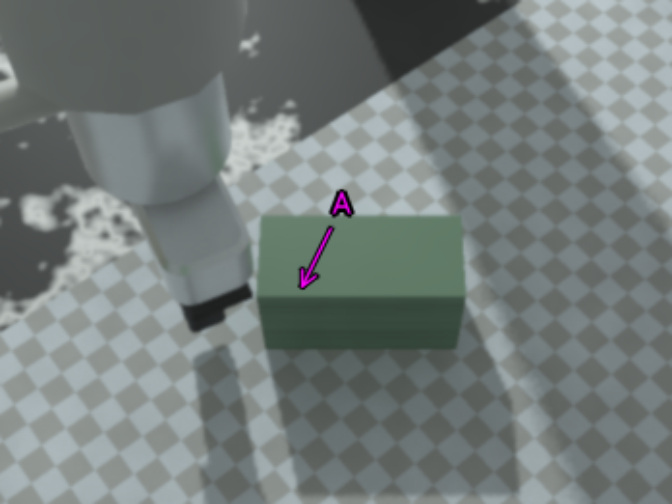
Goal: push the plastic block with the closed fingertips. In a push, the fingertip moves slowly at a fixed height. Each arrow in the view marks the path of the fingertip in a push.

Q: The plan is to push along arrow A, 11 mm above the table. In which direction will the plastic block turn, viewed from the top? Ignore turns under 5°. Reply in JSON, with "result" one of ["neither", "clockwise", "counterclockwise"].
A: {"result": "counterclockwise"}
